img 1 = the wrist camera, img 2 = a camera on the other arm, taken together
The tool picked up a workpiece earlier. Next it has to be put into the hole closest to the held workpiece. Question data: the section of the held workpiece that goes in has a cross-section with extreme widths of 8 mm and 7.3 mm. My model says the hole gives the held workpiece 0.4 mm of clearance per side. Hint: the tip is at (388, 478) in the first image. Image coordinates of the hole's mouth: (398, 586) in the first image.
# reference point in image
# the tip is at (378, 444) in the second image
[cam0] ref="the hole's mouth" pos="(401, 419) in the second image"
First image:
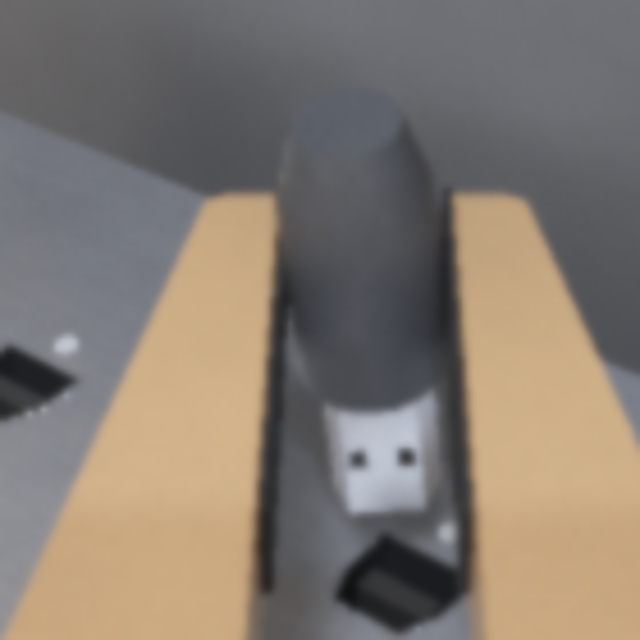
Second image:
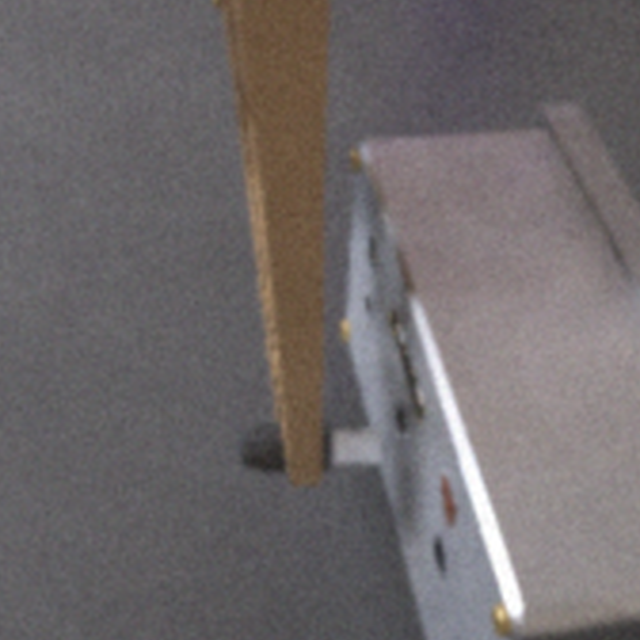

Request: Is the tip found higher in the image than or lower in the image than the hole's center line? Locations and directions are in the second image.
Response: lower

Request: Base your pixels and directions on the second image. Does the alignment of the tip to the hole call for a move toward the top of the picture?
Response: yes

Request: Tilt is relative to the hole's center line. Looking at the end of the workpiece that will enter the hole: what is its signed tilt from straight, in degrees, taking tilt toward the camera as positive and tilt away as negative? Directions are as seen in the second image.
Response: -4°

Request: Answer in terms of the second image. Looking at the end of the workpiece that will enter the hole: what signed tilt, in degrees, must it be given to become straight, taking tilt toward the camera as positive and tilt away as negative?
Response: 4°

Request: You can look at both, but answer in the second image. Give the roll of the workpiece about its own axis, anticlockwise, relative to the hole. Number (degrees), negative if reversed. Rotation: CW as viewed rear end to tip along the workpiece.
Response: 38
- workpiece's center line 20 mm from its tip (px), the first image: (364, 275)
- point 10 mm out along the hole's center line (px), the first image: (395, 484)
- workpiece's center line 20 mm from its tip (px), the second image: (295, 446)
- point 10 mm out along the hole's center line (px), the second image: (360, 424)
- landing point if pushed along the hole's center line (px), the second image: (403, 442)
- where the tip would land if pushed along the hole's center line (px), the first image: (390, 538)
